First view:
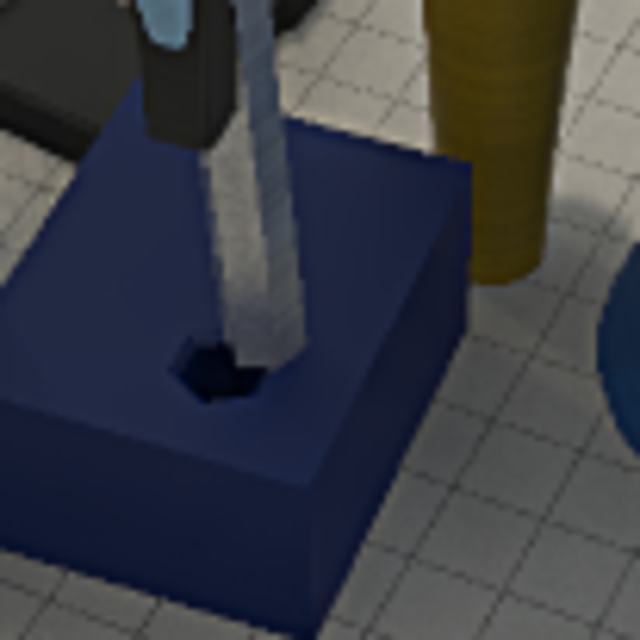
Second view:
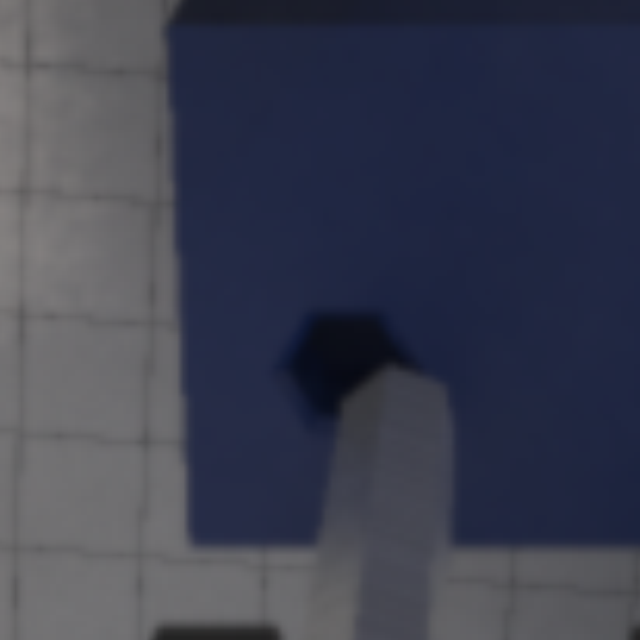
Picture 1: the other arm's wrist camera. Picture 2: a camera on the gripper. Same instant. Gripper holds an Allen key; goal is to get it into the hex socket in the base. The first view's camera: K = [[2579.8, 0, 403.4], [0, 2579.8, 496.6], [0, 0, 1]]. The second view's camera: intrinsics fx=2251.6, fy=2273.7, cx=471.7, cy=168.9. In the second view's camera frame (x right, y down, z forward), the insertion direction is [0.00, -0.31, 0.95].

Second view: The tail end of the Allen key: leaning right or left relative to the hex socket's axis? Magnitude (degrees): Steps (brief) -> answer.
Tip at [399, 418]
30 mm back along its center line: [381, 581]
If it were straight, that would be at [386, 600]
The difference has a component of 6.8 px left
At about 14.4 px/mm, that's 6.8 / 14.4 = 0.5 mm
Its tail end leans asin(0.5 / 30) = 1° that way, so its tip points right
Answer: Left, 1°

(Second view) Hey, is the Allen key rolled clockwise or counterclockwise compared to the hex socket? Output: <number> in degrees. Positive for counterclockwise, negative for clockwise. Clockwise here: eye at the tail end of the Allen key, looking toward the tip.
-20

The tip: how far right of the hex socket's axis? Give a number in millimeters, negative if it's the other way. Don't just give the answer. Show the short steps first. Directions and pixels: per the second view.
Tip at [399, 418], hex socket at [347, 373]
Gap along the axis ≈ 0.6 mm
Pushed straight in, it lands at [399, 415]
Its miss has a component of 56.4 px right
Scale that way ≈ 12.17 px/mm
Offset = 56.4 / 12.17 = 4.6 mm
Answer: 4.6

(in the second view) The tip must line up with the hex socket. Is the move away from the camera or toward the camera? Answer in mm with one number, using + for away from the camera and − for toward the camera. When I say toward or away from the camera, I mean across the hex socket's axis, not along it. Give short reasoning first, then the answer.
The second view: tip at [399, 418], hex socket at [347, 373]
The first view: tip at [266, 343], hex socket at [222, 364]
Let g be the gap along the axis, d the offset away from the second view's camera, and s the offset to the right in the second view
s ≈ 4.6 mm
In the second view it looks 3.0 mm out along the axis: 0.4 g + 0.92 d - 0.03 s = 3.0
In the first view it looks 2.0 mm out along the axis: 0.67 g - 0.4 d + 0.63 s = 2.0
Solving: g = 0.6 mm, d = 3.2 mm
Answer: -3.2

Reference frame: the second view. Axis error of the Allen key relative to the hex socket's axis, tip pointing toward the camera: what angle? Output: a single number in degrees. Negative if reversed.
-3

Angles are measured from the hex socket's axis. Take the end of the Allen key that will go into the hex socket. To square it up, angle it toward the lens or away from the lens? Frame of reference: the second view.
Toward the lens
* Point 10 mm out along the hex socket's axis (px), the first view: [217, 304]
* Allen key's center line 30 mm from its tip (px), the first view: [241, 151]
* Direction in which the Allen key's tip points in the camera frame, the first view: [0.04, 0.64, 0.77]
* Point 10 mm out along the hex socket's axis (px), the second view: [340, 425]
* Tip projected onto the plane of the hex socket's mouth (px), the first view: [266, 347]

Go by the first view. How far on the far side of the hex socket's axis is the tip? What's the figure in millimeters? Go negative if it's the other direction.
2.3
